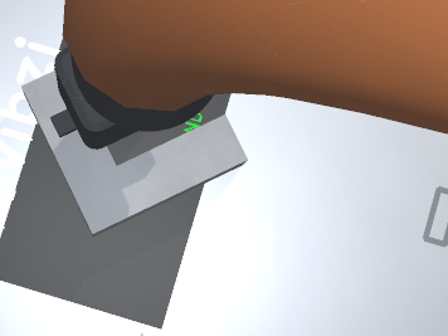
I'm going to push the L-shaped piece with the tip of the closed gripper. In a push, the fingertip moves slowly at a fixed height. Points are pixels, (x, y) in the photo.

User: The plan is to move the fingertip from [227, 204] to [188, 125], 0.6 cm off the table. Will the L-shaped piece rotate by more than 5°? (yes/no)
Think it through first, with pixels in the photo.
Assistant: In the photo, it goes mostly up.
The center of mass is at [122, 157].
The push's line passes right of the center of mass.
Pushing up, right of the center of mass, turns it counterclockwise.
Answer: yes
